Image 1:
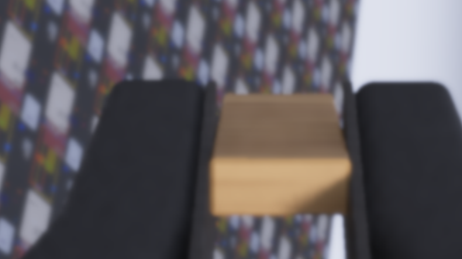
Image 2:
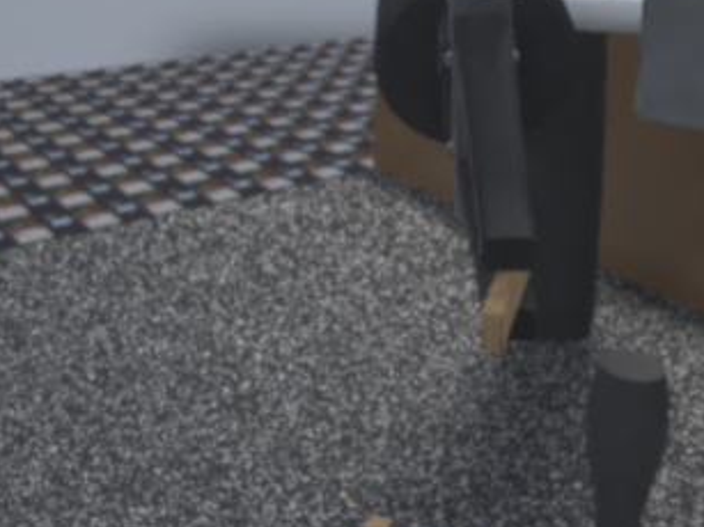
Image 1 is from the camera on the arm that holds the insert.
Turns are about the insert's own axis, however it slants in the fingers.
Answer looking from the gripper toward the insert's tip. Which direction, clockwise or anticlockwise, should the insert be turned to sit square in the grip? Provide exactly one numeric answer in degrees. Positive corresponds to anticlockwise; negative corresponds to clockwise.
0.0
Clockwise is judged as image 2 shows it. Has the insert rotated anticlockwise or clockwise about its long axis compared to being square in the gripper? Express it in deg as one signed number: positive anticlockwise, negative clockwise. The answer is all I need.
0.0
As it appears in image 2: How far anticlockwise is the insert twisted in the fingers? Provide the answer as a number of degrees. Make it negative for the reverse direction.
0.0
